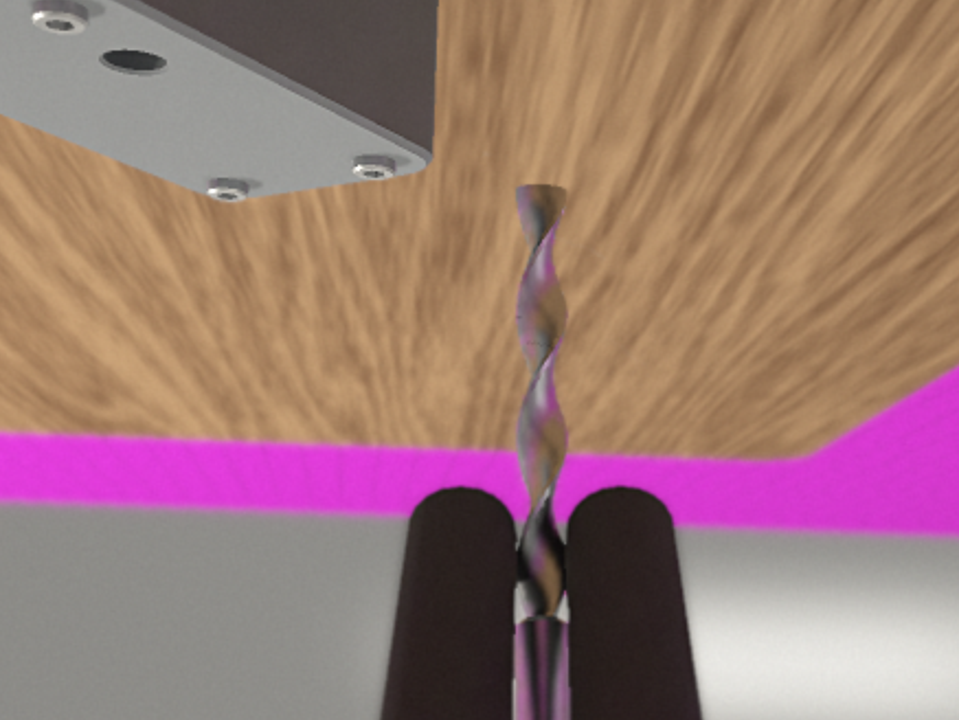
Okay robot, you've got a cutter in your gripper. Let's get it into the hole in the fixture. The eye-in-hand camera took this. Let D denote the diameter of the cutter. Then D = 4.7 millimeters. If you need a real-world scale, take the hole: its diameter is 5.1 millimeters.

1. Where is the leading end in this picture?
(541, 189)
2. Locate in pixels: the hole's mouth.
(134, 62)
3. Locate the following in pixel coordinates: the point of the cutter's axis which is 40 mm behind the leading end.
(542, 624)
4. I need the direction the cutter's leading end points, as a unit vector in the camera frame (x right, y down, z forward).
[0.00, -0.97, 0.25]
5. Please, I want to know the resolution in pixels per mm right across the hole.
12.5
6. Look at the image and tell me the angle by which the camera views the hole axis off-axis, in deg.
70°
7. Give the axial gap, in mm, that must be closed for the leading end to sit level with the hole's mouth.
5.4 mm
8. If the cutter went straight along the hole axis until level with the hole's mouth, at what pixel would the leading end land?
(543, 131)
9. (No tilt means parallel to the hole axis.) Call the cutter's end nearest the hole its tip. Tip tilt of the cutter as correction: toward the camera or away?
As correction, the tip should be tilted 9° toward the camera.
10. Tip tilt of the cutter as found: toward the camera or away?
As found, the tip is tilted 9° away from the camera.
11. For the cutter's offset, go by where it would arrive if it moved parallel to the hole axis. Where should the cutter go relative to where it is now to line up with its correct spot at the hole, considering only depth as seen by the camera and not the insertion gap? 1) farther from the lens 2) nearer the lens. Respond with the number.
2
